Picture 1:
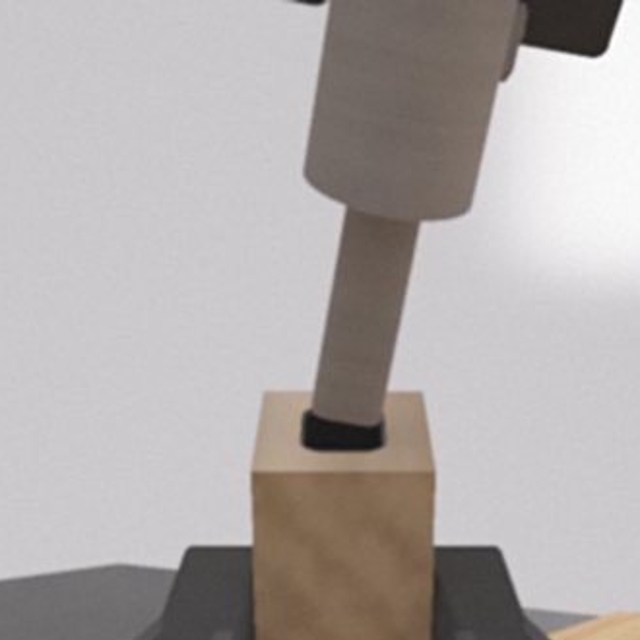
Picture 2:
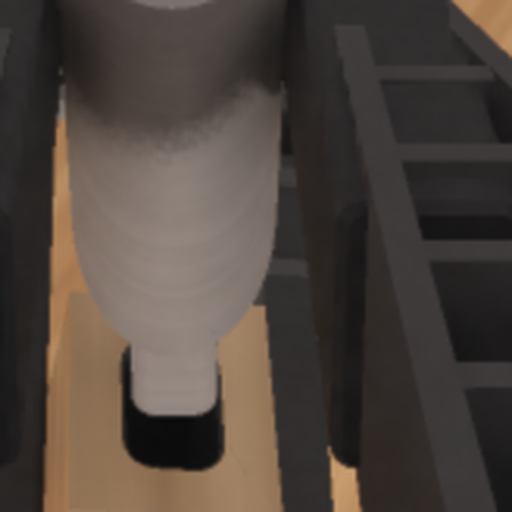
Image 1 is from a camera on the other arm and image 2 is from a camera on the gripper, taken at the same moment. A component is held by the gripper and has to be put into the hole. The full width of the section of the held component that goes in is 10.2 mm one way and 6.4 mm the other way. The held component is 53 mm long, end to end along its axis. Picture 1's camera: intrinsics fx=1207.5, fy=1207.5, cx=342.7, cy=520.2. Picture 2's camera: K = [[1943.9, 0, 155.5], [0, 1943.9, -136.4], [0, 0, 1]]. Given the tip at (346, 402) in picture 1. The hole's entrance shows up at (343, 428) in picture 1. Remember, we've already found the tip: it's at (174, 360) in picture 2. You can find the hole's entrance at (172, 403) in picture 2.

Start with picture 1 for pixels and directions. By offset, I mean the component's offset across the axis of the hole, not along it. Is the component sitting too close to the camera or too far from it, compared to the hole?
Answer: Too close

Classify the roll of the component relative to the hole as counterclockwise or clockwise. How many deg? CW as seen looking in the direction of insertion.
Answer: Clockwise, 2°

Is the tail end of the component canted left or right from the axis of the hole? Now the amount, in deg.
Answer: Right, 10°
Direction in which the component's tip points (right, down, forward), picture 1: [-0.17, 0.88, 0.43]
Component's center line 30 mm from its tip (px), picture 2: (173, 102)
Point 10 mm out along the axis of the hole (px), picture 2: (194, 326)
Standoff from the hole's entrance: 3.2 mm
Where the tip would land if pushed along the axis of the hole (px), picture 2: (167, 384)
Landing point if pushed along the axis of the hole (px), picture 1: (346, 434)

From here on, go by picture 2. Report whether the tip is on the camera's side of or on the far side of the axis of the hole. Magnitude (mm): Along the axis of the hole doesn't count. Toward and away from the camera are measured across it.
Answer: Far side, 1.5 mm

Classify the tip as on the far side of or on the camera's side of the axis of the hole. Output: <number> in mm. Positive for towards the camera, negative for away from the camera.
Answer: -1.5
